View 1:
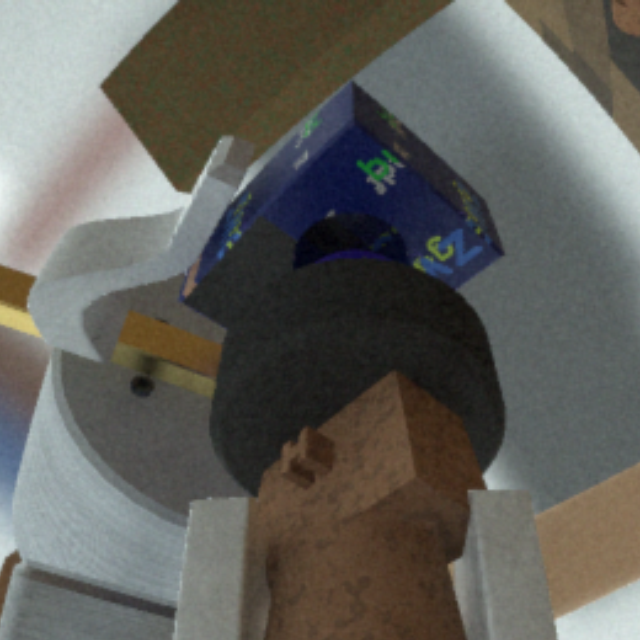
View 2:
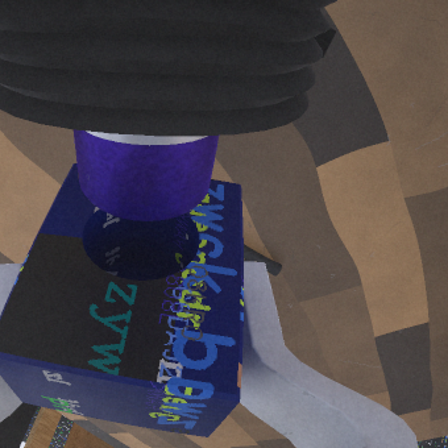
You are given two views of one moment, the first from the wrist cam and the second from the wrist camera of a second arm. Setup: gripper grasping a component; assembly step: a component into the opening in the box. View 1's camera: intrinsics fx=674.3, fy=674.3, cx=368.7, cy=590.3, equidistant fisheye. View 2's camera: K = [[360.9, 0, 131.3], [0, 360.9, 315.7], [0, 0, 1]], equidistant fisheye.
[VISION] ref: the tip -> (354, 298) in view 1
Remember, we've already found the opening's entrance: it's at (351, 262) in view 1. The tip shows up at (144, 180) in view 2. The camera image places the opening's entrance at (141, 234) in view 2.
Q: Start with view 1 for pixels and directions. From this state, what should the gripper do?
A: It's lined up and straight, so push it straight in.
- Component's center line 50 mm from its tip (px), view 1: (363, 604)
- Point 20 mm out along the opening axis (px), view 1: (353, 340)
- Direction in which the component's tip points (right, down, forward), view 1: [-0.03, -0.86, 0.51]
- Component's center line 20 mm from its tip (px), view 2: (149, 34)
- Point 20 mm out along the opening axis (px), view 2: (145, 116)
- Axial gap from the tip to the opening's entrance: 10 mm
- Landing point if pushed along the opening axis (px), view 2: (142, 232)
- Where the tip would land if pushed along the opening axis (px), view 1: (353, 262)
